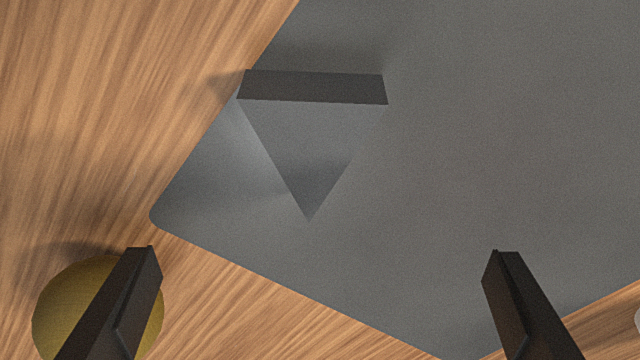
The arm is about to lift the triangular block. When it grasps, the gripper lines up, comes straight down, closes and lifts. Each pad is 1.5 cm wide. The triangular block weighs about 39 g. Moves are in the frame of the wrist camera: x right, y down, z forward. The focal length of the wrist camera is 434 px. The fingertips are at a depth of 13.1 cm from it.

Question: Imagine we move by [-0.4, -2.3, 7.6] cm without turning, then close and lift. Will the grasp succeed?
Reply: Yes.

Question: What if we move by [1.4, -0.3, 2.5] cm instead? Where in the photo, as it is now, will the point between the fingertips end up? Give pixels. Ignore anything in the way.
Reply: [361, 241]

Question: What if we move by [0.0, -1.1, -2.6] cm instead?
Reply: [322, 237]
